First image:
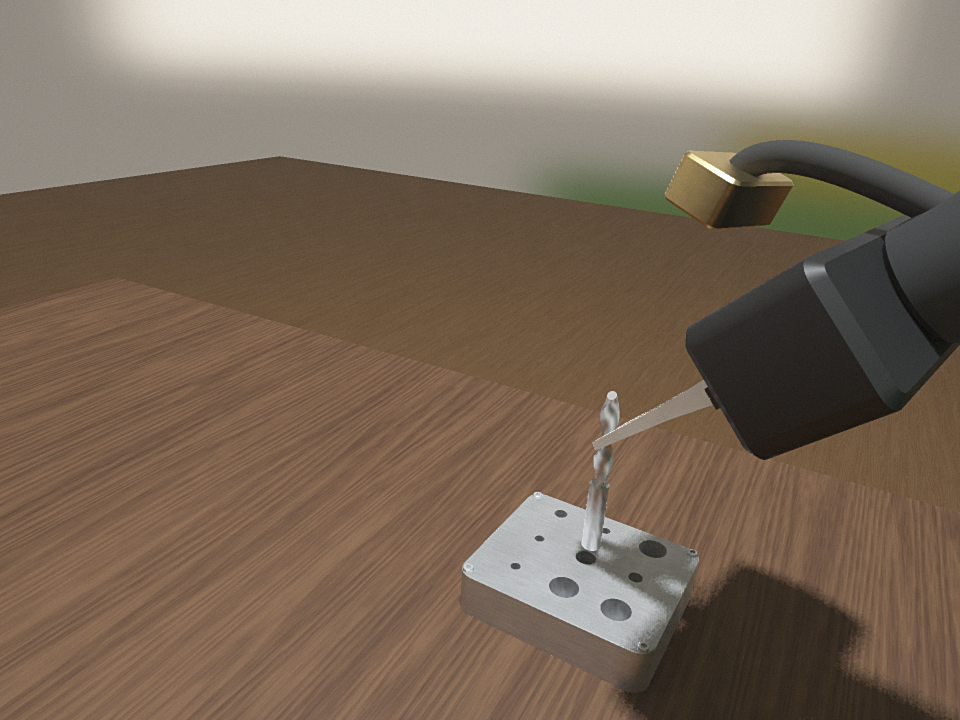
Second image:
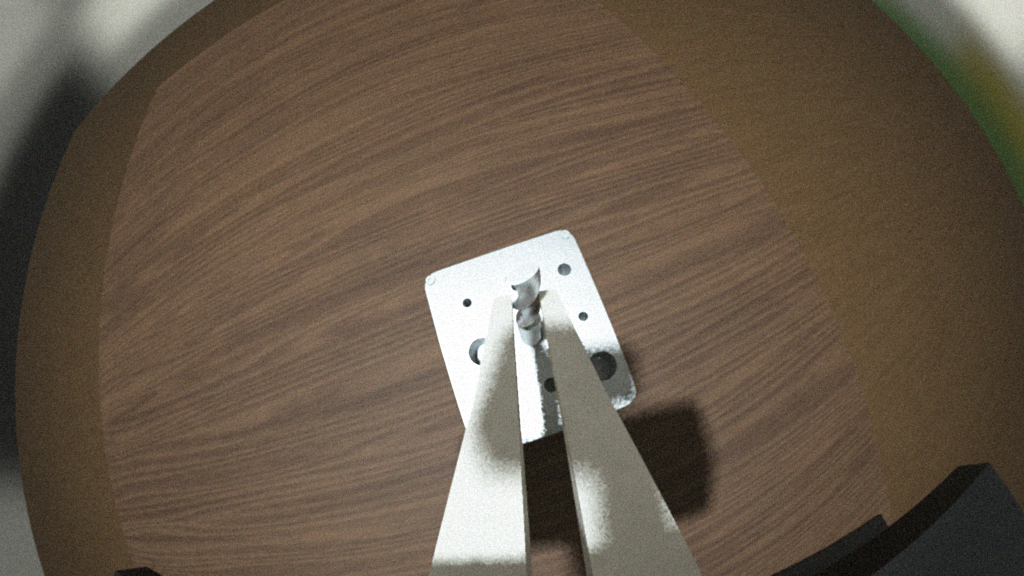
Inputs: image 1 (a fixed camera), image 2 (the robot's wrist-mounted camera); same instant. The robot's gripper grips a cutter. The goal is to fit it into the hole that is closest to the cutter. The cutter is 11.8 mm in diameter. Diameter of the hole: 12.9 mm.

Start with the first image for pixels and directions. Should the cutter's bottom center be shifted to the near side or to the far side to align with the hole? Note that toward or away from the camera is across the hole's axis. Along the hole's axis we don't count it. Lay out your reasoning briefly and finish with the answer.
Bottom at (590, 546), hole at (585, 557)
Gap along the axis ≈ 11.7 mm
Pushed straight in, it lands at (588, 561)
Its miss has a component of 3.4 px to the near side
Scale that way ≈ 1.01 px/mm
Offset = 3.4 / 1.01 = 3.4 mm
Answer: far side
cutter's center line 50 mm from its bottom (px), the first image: (600, 478)
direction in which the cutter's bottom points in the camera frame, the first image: [-0.05, 0.91, 0.40]
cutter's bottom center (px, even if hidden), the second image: (530, 336)
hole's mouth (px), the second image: (533, 334)
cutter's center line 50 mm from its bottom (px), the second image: (527, 315)
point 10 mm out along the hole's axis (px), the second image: (533, 330)
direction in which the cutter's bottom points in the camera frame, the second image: [0.07, 0.31, 0.95]
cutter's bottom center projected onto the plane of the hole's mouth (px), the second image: (530, 340)

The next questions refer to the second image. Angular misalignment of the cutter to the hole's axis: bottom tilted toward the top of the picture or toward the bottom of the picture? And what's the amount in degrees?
0°
